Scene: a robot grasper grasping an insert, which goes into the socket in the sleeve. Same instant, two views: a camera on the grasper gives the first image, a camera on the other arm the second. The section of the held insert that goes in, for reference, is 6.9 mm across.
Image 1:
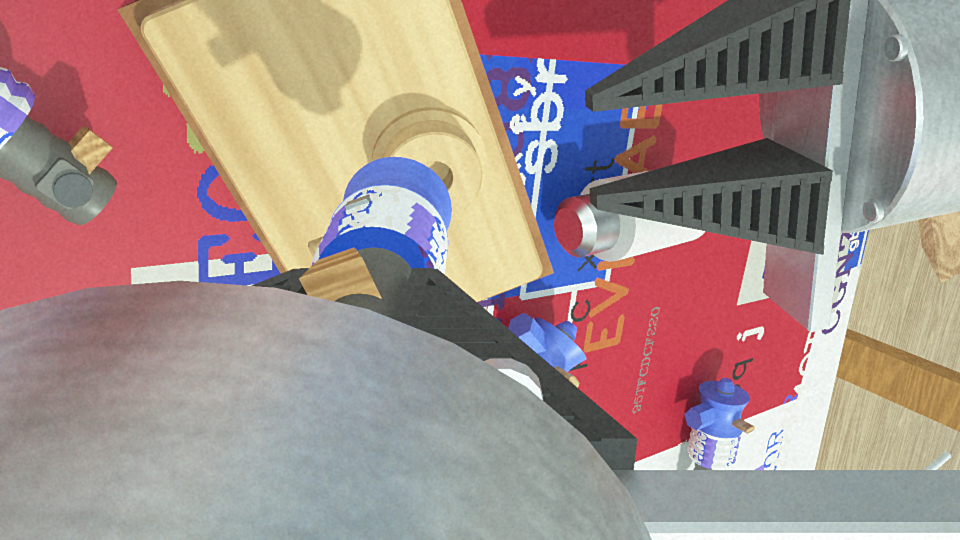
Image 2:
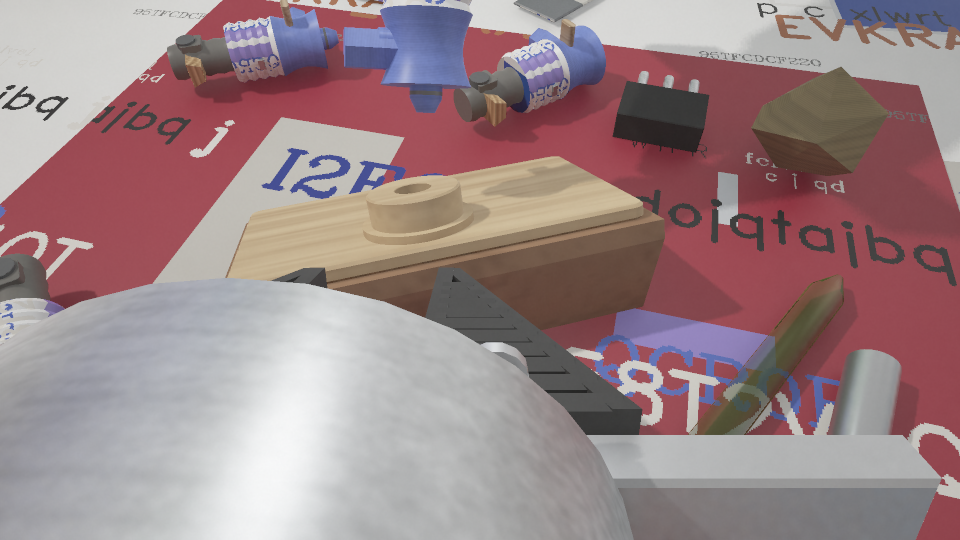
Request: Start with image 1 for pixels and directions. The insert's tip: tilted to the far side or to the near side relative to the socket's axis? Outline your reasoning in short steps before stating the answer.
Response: Tip at (400, 198)
30 mm back along its center line: (380, 269)
If it were straight, that would be at (418, 292)
The difference has a component of 27.9 px to the near side
At about 5.58 px/mm, that's 27.9 / 5.58 = 5.0 mm
Its tail end leans asin(5.0 / 30) = 10° that way, so its tip points to the far side
Answer: Far side
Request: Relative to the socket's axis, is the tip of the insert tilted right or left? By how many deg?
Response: Right, 9°
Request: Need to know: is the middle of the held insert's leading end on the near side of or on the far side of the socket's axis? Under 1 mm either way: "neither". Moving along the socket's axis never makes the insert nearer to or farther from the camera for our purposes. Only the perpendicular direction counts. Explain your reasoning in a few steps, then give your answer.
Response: Image 1: tip at (400, 198), socket at (433, 179)
Image 2: tip at (425, 112), socket at (412, 188)
Let g be the gap along the axis, d the offset away from image 1's camera, and s the offset to the right in image 1
s ≈ -7.1 mm
In image 1 it looks 1.7 mm out along the axis: 0.46 g + 0.89 d + 0.04 s = 1.7
In image 2 it looks 15.3 mm out along the axis: 0.97 g + 0.02 d - 0.25 s = 15.3
Solving: g = 14.0 mm, d = -5.0 mm
Answer: Near side
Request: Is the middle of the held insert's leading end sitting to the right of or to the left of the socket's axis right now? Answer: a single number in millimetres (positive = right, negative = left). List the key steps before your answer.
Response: Tip at (400, 198), socket at (433, 179)
Gap along the axis ≈ 14.1 mm
Pushed straight in, it lands at (394, 164)
Its miss has a component of 35.4 px left
Scale that way ≈ 5.01 px/mm
Offset = 35.4 / 5.01 = 7.1 mm
Answer: -7.1
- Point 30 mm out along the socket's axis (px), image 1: (456, 258)
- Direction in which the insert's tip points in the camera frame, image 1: [0.00, -0.43, 0.90]
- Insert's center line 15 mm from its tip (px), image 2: (426, 38)
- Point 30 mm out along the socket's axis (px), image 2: (386, 38)
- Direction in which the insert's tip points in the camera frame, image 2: [-0.03, 0.97, 0.23]
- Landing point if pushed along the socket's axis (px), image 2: (436, 176)
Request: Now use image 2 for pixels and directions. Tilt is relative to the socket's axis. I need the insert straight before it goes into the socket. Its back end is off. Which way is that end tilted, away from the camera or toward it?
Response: Away from the camera.
